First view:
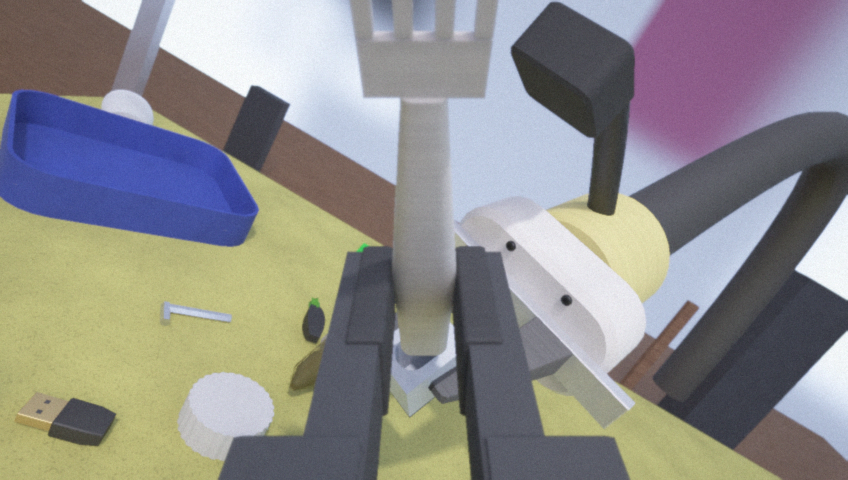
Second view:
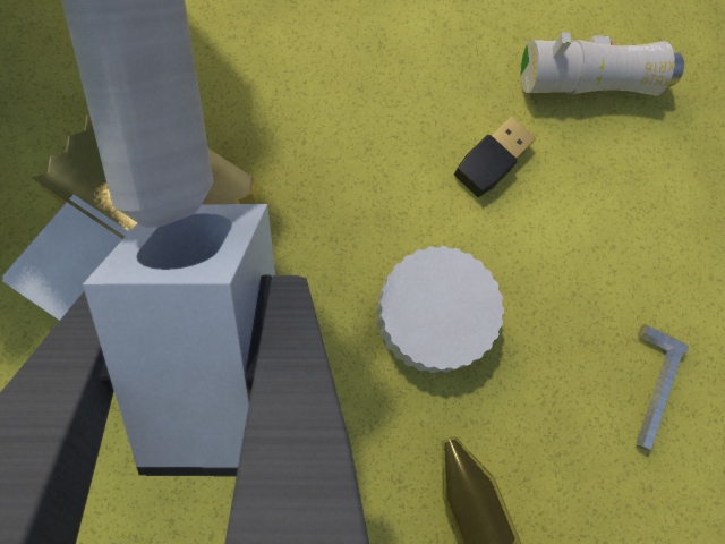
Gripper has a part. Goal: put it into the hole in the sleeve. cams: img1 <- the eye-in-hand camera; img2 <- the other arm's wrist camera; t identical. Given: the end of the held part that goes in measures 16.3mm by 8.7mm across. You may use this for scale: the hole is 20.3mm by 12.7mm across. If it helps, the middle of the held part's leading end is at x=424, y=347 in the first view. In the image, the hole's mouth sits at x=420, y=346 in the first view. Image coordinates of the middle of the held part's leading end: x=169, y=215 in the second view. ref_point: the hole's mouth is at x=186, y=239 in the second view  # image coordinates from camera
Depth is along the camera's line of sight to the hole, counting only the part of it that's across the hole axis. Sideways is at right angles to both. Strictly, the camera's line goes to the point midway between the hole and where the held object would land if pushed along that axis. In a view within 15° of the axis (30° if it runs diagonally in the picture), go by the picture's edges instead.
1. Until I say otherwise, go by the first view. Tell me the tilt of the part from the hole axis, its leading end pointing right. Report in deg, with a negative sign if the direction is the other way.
0
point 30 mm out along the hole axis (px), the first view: x=420, y=313
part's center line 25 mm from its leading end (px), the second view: x=136, y=50
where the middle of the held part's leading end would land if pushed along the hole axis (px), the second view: x=174, y=238
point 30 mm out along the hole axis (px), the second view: x=149, y=42
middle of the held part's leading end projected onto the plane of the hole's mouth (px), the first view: x=424, y=351
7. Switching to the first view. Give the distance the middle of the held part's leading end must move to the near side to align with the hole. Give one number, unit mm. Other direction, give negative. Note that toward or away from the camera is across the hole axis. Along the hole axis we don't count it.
-1.8
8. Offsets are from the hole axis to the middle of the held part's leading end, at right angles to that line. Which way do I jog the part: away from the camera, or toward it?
away
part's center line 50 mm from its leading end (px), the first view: x=424, y=283
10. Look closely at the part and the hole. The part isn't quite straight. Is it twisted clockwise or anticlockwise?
clockwise
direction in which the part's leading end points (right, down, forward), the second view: [0.02, 0.88, 0.48]
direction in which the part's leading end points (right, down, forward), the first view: [0.00, 0.53, 0.85]
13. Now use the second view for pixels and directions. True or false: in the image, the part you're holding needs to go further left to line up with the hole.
False
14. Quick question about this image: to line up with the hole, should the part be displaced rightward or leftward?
It should be displaced rightward.
